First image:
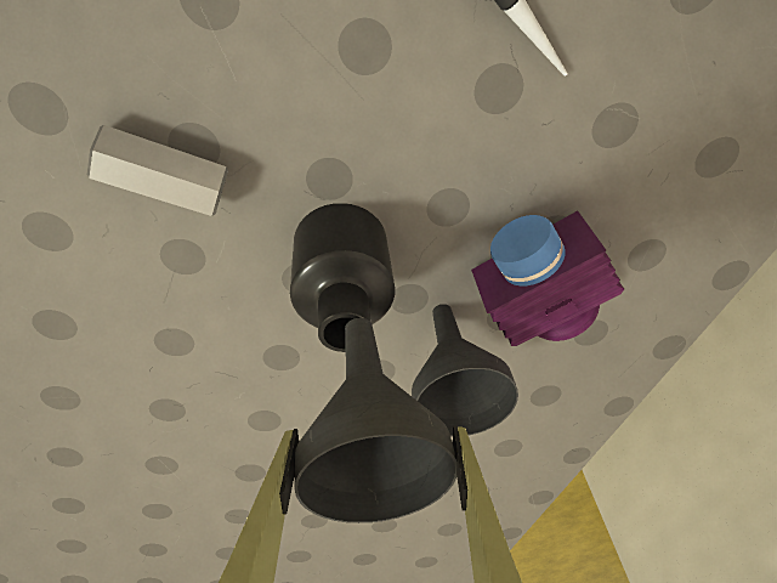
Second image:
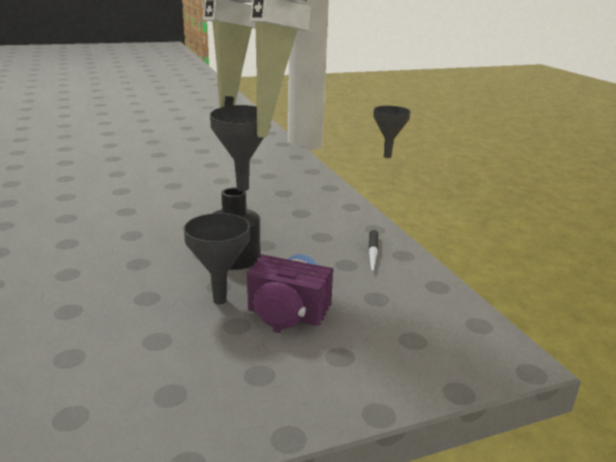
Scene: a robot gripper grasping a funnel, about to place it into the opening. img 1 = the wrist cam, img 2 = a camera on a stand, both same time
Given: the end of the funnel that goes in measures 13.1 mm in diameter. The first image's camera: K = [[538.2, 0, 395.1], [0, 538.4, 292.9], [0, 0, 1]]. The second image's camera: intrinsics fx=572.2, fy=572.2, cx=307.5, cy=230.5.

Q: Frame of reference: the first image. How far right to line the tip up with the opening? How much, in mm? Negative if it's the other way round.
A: -5.4
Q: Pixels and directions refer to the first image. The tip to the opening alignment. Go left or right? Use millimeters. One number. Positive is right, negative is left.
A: -5.4
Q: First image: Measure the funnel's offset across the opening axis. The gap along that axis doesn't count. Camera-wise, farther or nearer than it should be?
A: Nearer
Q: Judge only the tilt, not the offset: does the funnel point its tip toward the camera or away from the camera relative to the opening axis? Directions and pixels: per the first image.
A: Toward
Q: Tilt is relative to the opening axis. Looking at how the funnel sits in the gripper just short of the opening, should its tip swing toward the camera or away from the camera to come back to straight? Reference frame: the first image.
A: Its tip should swing 2° away from the camera.
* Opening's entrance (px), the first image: x=344, y=333
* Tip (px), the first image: x=358, y=327
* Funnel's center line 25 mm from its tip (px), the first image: x=365, y=378
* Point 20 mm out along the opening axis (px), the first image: x=346, y=371
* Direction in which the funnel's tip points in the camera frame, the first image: [-0.14, -0.65, 0.75]
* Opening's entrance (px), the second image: x=233, y=191
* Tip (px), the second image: x=242, y=188
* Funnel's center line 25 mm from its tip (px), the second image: x=241, y=160
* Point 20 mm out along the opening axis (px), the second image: x=233, y=169
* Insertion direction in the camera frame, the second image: [-0.03, 0.90, 0.44]
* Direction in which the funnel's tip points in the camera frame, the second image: [-0.02, 0.87, 0.48]
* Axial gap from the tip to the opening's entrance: 3.5 mm
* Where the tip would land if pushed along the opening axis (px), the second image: x=242, y=192
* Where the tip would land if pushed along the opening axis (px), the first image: x=358, y=321
